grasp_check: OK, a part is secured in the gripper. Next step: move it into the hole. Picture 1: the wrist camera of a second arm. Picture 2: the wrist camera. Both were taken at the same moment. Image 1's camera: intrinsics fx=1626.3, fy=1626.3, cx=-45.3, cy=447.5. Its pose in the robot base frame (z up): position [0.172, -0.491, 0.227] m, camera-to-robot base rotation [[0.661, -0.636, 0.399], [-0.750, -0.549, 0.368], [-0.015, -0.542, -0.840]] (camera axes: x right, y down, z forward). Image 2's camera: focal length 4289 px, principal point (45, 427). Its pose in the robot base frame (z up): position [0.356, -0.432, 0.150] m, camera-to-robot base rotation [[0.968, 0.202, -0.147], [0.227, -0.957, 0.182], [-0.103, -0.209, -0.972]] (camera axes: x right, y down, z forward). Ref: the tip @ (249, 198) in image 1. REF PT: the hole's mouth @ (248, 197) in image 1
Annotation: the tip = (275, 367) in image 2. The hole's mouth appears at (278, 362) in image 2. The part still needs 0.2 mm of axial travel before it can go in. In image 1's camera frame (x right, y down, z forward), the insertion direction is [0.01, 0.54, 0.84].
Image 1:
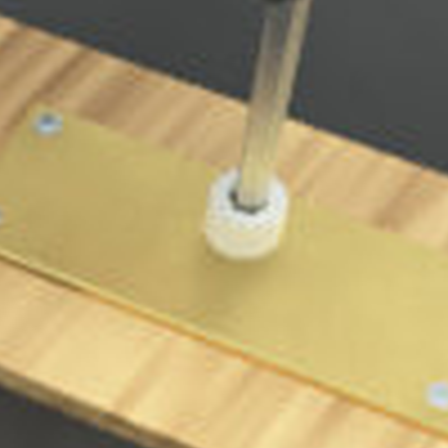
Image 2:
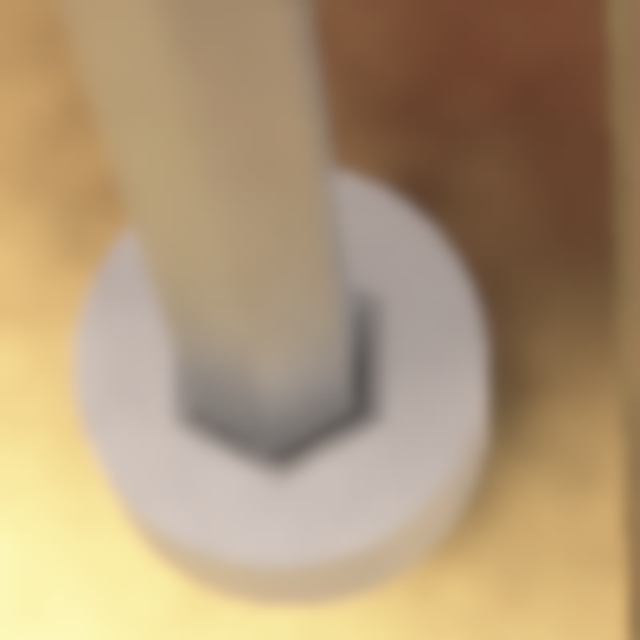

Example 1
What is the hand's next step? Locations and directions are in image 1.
It's lined up and straight, so guide it straight in.
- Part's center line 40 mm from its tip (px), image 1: (286, 18)
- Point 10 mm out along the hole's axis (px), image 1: (257, 157)
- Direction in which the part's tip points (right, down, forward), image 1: [0.02, 0.54, 0.84]
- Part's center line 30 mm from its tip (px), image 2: (212, 99)
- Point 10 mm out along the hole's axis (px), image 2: (261, 286)
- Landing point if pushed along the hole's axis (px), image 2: (275, 368)
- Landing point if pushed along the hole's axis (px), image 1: (249, 198)
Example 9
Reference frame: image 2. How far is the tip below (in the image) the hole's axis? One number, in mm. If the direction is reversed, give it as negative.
0.2
